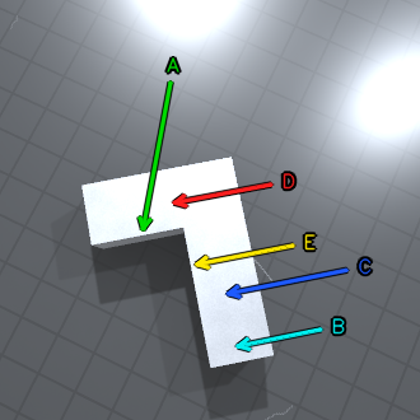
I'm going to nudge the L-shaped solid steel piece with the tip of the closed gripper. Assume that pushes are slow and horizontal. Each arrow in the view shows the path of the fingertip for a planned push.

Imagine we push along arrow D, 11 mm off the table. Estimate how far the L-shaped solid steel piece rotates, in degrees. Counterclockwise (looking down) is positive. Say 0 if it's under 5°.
37
